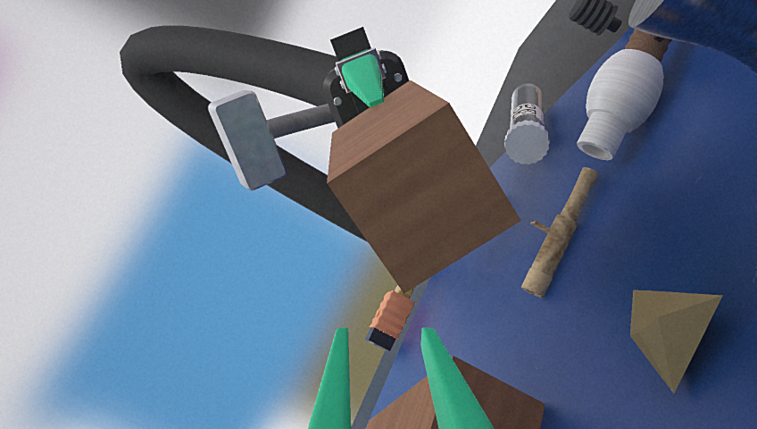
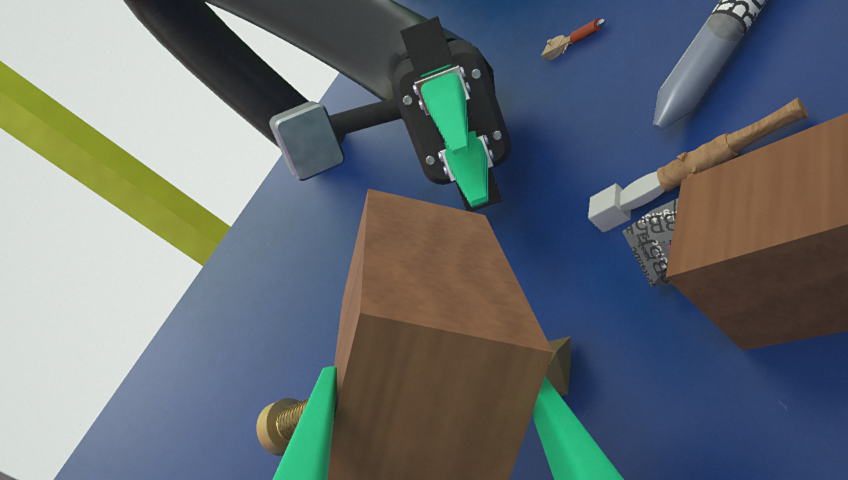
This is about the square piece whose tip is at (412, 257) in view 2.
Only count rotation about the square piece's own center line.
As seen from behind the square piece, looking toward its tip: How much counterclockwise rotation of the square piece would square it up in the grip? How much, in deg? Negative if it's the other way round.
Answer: 12

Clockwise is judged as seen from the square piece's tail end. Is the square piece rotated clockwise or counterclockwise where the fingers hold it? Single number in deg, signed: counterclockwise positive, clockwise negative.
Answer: -12

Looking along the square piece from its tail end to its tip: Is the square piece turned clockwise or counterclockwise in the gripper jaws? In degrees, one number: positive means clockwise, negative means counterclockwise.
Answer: 12

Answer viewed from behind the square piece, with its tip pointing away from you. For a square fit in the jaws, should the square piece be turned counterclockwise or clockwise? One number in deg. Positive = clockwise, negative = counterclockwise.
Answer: -12

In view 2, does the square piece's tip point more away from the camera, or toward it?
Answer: Away
